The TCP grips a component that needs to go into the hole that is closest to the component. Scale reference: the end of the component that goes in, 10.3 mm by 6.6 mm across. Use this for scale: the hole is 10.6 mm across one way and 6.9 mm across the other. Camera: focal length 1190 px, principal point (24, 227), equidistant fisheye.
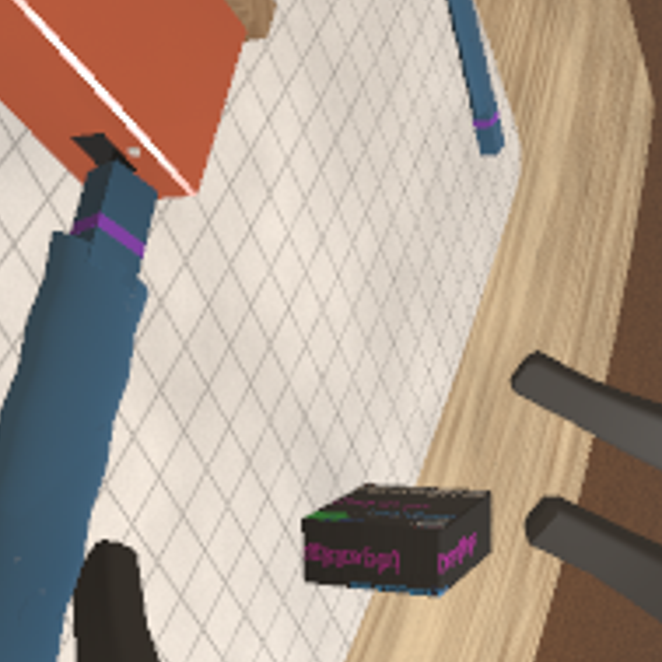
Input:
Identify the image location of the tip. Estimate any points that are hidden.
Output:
(123, 180)

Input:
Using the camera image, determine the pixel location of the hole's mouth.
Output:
(104, 153)

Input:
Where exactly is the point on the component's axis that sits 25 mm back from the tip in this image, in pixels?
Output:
(89, 312)

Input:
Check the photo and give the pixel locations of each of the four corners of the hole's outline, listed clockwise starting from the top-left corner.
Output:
(69, 137), (103, 132), (138, 170), (105, 173)

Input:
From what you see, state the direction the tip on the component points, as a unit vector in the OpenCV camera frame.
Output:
[0.25, -0.83, 0.50]

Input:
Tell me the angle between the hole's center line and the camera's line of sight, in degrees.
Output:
60

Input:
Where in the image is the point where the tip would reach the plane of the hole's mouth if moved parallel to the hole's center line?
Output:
(127, 167)

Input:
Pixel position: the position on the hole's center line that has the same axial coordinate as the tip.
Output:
(99, 166)

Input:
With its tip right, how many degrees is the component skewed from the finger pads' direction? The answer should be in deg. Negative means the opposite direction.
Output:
-3

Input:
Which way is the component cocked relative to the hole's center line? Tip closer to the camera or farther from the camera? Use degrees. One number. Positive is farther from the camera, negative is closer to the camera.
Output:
4

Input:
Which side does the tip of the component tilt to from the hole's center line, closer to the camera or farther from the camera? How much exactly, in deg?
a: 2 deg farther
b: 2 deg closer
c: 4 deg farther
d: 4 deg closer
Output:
c

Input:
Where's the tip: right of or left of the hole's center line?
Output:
Right

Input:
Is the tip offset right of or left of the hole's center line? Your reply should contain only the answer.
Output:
Right

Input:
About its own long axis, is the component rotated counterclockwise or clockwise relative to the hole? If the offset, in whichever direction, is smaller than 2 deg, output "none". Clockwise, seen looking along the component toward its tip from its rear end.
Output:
Counterclockwise

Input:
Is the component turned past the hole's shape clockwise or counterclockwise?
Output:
counterclockwise

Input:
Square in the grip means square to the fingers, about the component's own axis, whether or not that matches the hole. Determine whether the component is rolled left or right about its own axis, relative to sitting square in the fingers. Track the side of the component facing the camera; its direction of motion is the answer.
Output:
Right

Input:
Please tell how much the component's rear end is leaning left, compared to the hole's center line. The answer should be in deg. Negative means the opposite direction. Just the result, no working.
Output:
-4

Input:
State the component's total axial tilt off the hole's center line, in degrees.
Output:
6
